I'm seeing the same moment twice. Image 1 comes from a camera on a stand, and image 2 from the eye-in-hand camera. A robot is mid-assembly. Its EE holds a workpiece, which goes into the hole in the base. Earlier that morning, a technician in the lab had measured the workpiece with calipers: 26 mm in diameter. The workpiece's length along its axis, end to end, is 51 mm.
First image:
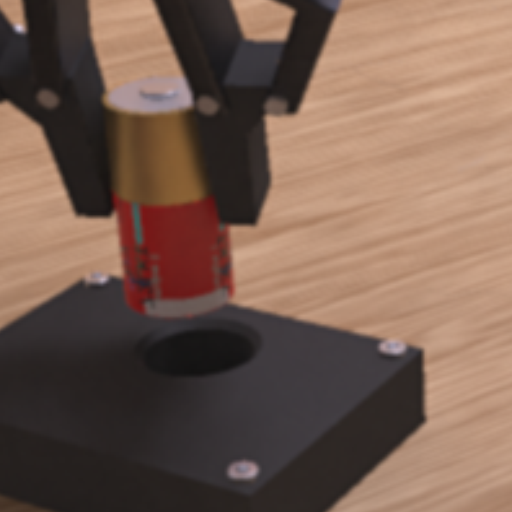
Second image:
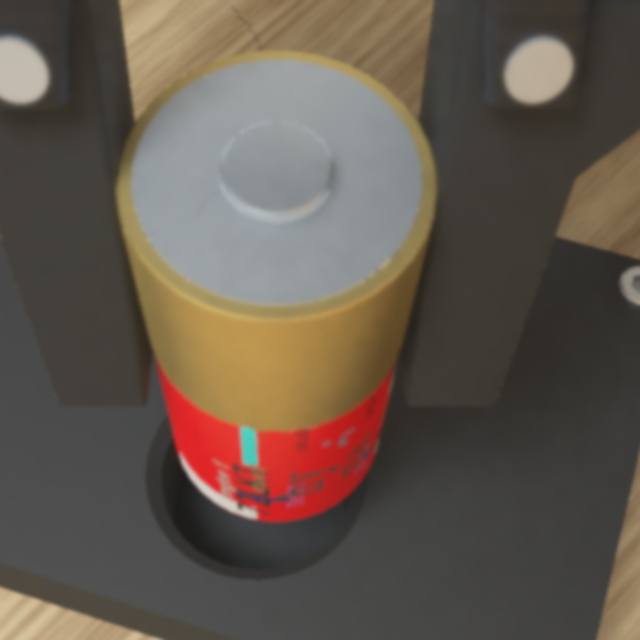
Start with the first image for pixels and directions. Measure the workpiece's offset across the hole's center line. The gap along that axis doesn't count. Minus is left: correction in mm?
3.0 mm
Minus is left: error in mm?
-3.0 mm
